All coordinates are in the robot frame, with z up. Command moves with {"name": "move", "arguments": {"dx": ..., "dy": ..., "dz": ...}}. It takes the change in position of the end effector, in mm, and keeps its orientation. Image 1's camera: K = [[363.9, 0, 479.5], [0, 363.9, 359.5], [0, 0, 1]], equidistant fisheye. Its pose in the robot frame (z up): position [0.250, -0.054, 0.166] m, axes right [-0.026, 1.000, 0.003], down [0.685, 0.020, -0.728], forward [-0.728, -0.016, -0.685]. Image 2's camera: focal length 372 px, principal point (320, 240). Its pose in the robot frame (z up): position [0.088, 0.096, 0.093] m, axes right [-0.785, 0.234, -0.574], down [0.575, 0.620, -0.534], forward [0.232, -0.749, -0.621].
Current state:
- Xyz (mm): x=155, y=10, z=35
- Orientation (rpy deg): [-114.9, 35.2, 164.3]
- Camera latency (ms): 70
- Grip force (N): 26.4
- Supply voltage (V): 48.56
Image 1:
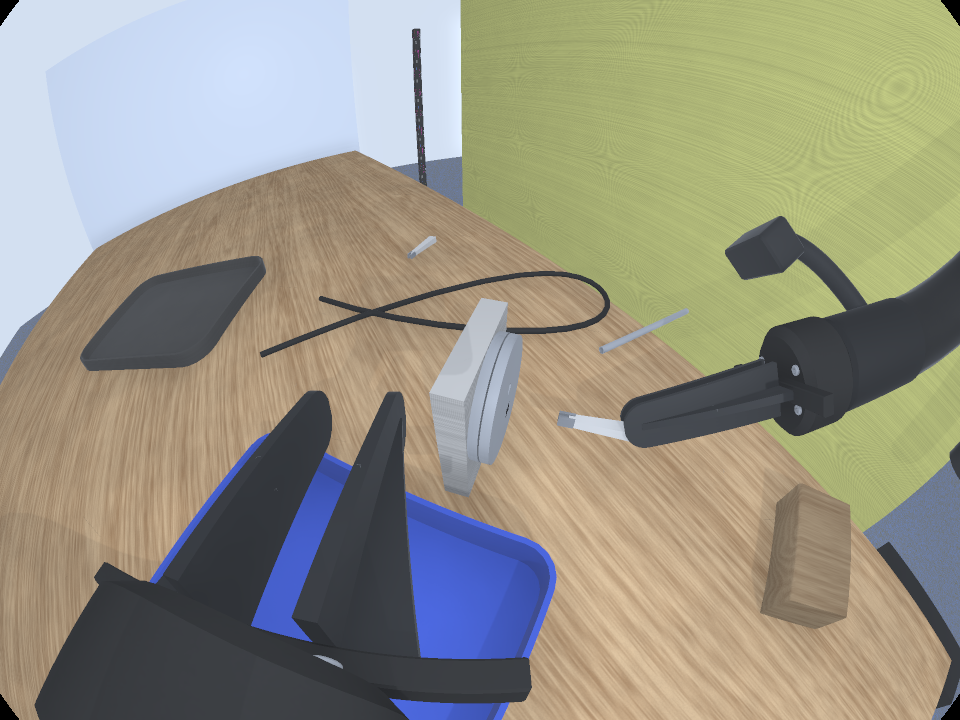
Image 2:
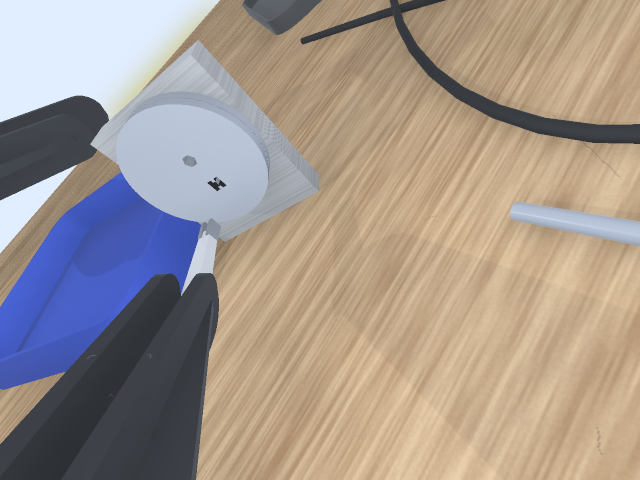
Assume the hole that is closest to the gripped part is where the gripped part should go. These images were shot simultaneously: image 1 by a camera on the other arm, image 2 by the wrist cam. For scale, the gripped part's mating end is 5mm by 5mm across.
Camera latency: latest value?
70 ms
